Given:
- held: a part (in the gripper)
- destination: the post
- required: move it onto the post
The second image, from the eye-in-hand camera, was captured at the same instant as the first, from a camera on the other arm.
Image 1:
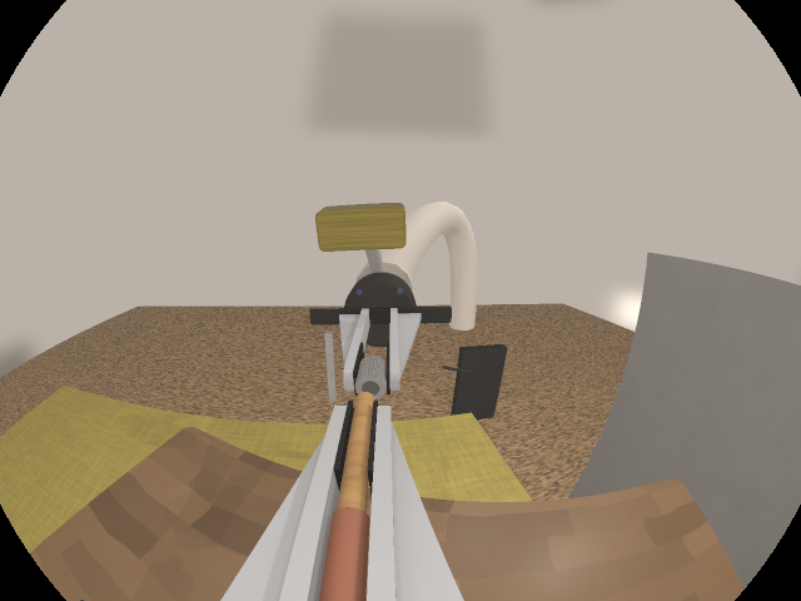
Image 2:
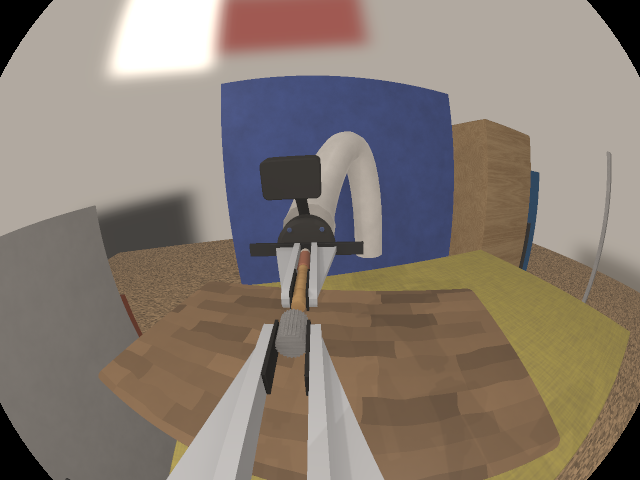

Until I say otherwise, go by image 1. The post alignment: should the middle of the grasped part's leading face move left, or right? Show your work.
Leading end at [370, 388], post at [365, 399]
Gap along the axis ≈ 10.9 mm
Pushed straight on, it lands at [368, 402]
Its miss has a component of 3.5 px right
Scale that way ≈ 2.34 px/mm
Offset = 3.5 / 2.34 = 1.5 mm
Answer: Left
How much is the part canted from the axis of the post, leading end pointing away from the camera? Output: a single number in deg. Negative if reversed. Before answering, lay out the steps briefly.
Leading end at [370, 388]
20 mm back along its center line: [373, 368]
If it were straight, that would be at [373, 368]
The difference has a component of 0.0 px away from the camera
At about 1.64 px/mm, that's 0.0 / 1.64 = 0.0 mm
Its back end leans asin(0.0 / 20) = 0° that way
Answer: 0
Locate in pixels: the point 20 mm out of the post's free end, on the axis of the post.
[369, 376]
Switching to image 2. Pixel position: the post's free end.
[298, 307]
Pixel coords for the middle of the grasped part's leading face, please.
[294, 320]
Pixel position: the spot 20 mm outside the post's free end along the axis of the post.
[295, 328]
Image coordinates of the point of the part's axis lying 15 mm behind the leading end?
[292, 338]
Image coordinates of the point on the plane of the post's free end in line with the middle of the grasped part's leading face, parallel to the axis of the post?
[296, 309]
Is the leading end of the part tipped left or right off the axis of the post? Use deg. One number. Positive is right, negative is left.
0
